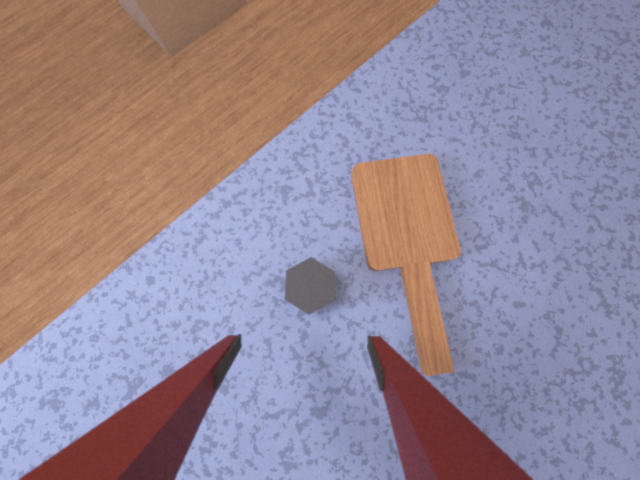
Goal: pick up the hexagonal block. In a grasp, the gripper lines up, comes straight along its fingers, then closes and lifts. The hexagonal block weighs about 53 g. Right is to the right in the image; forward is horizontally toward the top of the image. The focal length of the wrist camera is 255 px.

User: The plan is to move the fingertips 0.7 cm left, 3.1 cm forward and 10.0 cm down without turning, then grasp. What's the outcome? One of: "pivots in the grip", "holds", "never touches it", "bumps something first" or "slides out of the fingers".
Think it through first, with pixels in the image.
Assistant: Open fingertips: (268, 287) and (341, 287)
Their height above the table: 1.9 cm
Way in: clear.
The fingers overlap it by 1.7 cm from their tips.
Width at the pads: 4.4 cm
Once gripped, the pads press on it head-on.
Weight: about 53 g
Center of mass: (310, 285)
The pads can hold that.
Answer: holds
